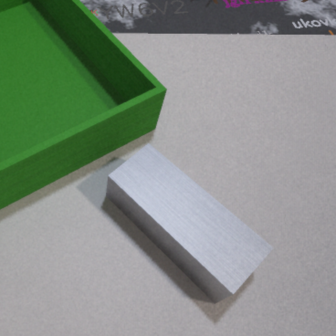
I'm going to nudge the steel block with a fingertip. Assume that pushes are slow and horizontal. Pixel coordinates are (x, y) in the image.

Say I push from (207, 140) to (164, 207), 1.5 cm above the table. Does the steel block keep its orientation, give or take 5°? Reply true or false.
false
